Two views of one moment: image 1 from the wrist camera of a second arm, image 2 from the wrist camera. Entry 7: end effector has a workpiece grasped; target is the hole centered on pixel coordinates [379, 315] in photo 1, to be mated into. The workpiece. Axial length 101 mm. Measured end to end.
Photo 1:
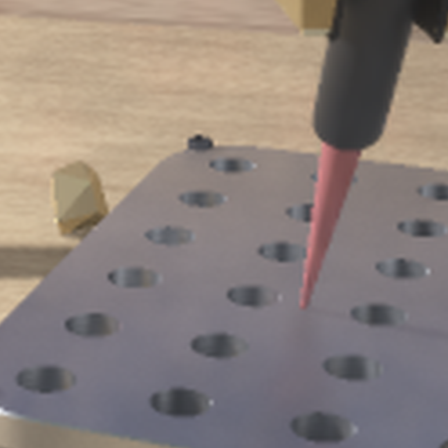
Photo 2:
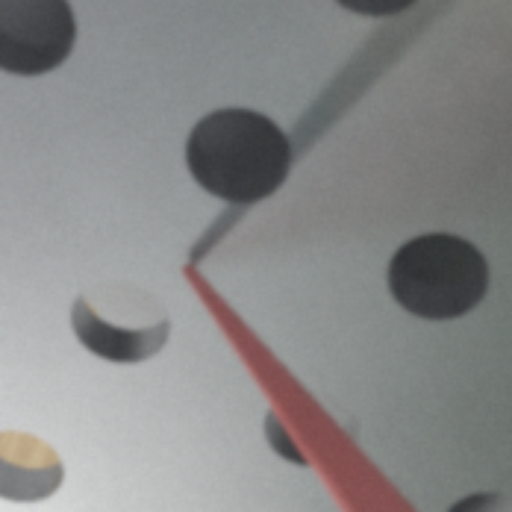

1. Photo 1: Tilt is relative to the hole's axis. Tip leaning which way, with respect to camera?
Away from the camera.
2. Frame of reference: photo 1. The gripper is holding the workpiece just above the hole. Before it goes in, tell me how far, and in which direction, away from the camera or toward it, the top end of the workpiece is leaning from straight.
35 degrees, toward the camera
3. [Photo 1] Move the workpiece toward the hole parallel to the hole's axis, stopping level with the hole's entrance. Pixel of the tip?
(303, 308)
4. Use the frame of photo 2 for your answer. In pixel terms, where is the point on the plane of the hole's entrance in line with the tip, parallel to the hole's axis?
(188, 266)
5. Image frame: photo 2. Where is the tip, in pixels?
(187, 269)
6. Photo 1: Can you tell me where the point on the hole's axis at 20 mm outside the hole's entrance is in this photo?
(394, 203)
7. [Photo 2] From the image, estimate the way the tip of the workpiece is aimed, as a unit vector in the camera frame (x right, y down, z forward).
[-0.51, -0.67, 0.54]
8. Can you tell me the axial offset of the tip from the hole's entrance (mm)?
0.5 mm
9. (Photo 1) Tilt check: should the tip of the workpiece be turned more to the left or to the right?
right
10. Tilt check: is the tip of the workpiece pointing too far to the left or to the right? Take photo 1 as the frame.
left
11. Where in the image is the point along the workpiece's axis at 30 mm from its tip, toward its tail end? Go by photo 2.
(343, 467)
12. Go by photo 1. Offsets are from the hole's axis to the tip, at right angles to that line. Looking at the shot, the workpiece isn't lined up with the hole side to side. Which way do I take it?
Right
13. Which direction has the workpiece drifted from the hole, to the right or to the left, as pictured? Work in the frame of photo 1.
It has drifted to the left.
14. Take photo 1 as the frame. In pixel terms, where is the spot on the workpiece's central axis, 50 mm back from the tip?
(348, 121)
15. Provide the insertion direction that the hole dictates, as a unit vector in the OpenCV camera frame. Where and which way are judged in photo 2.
[0.06, -0.65, 0.76]
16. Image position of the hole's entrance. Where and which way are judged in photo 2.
(238, 156)
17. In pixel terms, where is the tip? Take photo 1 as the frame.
(303, 306)
